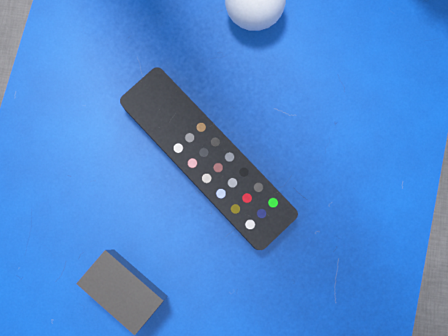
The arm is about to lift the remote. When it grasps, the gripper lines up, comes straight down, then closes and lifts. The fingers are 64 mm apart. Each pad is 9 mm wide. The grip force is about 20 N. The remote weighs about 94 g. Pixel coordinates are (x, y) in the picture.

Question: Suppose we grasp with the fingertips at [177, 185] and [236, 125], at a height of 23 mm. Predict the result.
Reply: The fingers miss it, and close on air.
